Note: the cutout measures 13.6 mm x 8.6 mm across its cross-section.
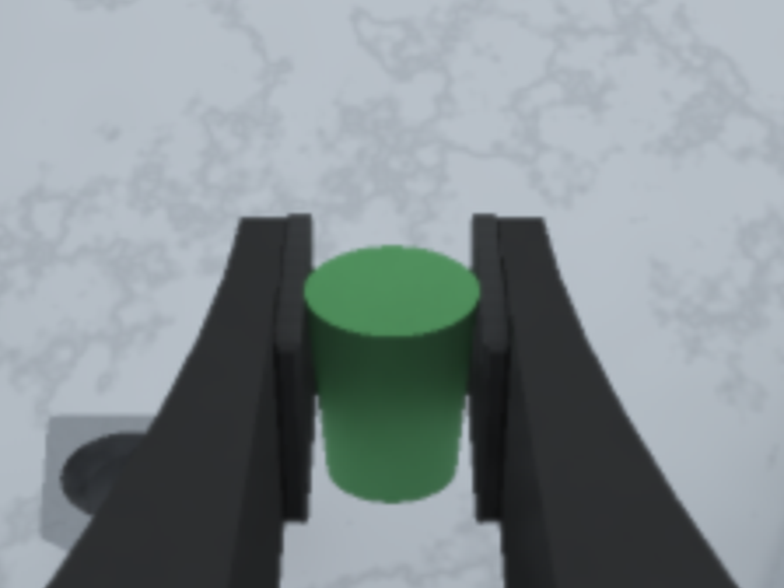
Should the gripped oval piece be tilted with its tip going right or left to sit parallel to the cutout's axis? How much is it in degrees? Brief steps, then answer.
Tip at (391, 466)
30 mm back along its center line: (391, 332)
If it were straight, that would be at (380, 391)
The difference has a component of 11.2 px right
At about 13.91 px/mm, that's 11.2 / 13.91 = 0.8 mm
Its back end leans asin(0.8 / 30) = 2° that way, so its tip points left
Answer: 2° right
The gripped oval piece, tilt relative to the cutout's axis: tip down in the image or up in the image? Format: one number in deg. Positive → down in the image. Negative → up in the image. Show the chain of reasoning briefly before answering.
Tip at (391, 466)
30 mm back along its center line: (391, 332)
If it were straight, that would be at (380, 391)
The difference has a component of 60.2 px up in the image
At about 13.5 px/mm, that's 60.2 / 13.5 = 4.5 mm
Its back end leans asin(4.5 / 30) = 9° that way, so its tip points down in the image
Answer: +9
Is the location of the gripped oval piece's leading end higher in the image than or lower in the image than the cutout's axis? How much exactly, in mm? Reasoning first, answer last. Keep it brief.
Tip at (391, 466), cutout at (132, 476)
Gap along the axis ≈ 2.3 mm
Pushed straight in, it lands at (392, 471)
Its miss has a component of 4.2 px up in the image
Scale that way ≈ 10.71 px/mm
Offset = 4.2 / 10.71 = 0.4 mm
Answer: 0.4 mm higher
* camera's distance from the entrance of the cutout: 13.7 cm
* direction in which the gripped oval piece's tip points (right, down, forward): [0.00, 0.45, 0.89]
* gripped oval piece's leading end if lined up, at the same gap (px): (127, 472)
